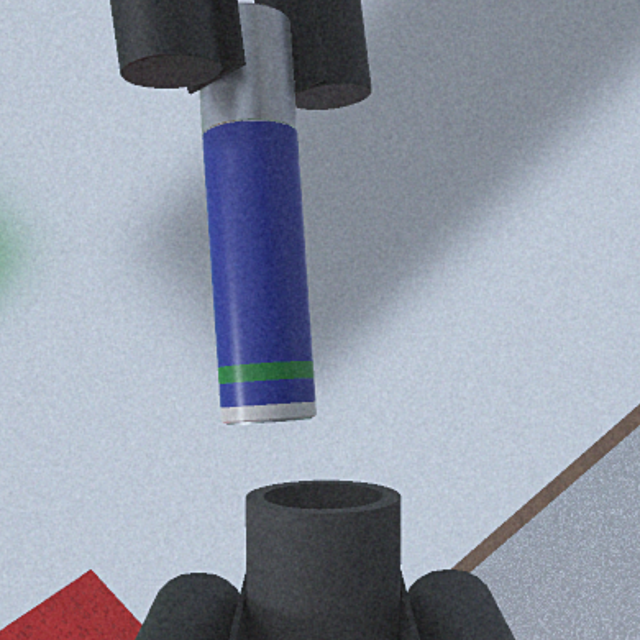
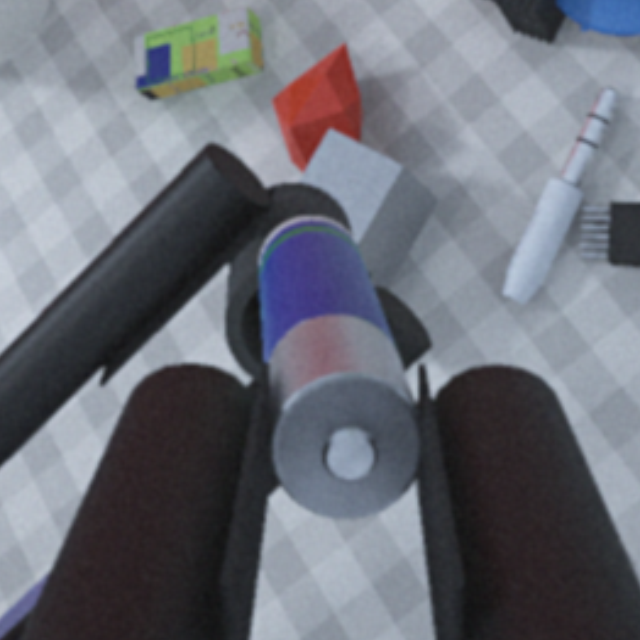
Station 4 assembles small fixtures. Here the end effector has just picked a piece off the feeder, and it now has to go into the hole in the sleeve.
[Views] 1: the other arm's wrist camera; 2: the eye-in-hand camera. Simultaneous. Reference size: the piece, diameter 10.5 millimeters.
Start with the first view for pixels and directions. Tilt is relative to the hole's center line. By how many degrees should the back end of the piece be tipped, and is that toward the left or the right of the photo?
3°, toward the right.
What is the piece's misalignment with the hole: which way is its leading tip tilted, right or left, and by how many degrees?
Right, 3 degrees
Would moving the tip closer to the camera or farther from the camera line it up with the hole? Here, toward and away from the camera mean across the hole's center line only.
Closer
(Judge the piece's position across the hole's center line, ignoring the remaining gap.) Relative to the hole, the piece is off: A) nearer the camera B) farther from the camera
B
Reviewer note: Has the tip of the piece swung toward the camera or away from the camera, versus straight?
The tip has swung 6° toward the camera.
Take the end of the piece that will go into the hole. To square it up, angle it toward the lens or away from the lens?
Away from the lens
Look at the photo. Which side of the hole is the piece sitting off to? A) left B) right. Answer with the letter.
A
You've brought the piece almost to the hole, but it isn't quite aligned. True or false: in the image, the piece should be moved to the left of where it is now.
False
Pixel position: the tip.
[269, 421]
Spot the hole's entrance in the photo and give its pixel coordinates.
[323, 495]
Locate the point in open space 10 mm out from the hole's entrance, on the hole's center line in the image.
[322, 396]
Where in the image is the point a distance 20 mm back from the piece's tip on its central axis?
[257, 240]
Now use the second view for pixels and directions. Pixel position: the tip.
[310, 265]
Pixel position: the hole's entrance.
[296, 326]
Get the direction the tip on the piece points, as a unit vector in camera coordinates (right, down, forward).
[-0.08, -0.14, 0.99]
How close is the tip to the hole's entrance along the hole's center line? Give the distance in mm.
6.5 mm
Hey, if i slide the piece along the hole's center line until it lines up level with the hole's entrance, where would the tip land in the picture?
[308, 241]
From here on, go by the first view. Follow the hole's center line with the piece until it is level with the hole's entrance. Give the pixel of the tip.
[270, 480]
